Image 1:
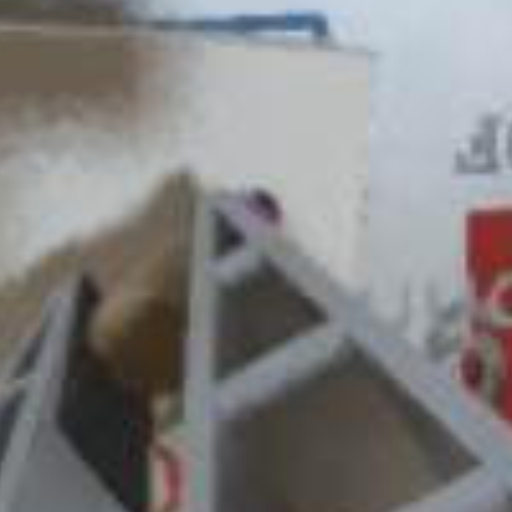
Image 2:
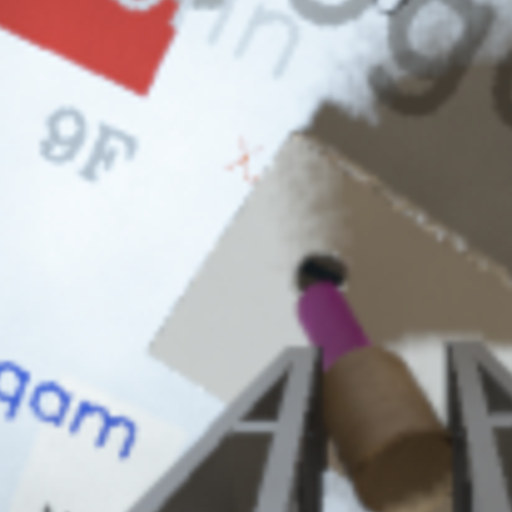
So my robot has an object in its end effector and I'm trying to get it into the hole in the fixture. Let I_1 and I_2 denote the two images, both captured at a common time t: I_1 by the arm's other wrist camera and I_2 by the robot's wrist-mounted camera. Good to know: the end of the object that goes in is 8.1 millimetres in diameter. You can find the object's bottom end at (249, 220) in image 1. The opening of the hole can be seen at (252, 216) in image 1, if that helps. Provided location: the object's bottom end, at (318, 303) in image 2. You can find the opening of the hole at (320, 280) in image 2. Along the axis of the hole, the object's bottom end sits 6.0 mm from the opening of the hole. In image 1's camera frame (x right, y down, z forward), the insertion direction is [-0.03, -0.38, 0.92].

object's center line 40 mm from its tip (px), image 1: (157, 328)
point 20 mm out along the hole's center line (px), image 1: (262, 265)
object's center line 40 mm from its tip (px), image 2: (396, 453)
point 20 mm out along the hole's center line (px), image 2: (313, 322)
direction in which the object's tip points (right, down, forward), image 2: [-0.32, -0.52, 0.79]
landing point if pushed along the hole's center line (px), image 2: (320, 291)
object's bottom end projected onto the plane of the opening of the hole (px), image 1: (247, 206)

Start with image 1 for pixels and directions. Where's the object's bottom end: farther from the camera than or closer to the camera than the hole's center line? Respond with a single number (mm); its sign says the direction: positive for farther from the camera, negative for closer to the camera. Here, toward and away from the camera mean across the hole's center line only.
-1.7

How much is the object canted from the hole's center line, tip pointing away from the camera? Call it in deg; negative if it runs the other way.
3.9

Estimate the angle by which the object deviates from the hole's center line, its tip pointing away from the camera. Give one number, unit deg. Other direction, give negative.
3.9

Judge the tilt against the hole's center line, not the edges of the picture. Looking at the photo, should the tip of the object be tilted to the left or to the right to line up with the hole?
To the left.
